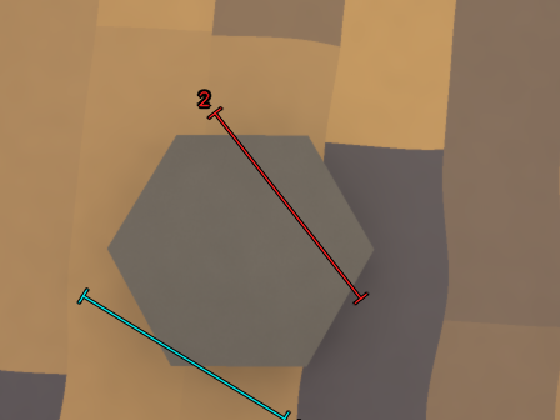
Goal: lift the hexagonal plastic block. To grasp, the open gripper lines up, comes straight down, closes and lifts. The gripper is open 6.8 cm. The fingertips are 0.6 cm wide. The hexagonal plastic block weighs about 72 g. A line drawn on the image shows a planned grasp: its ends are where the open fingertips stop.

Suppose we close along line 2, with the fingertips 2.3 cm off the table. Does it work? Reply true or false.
false
